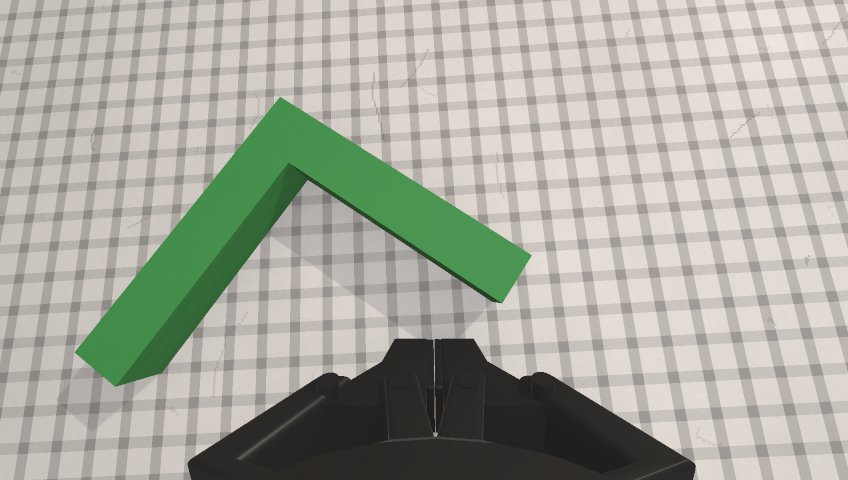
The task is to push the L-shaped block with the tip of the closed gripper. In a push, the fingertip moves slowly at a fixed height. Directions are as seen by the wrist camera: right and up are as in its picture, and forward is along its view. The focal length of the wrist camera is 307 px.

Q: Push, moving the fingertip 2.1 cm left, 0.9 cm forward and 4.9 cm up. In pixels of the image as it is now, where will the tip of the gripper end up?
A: [365, 183]

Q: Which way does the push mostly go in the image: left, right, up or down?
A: up

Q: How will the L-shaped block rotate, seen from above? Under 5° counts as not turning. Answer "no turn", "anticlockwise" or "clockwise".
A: anticlockwise

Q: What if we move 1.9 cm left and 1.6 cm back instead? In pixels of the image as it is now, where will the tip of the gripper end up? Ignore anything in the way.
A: [351, 385]
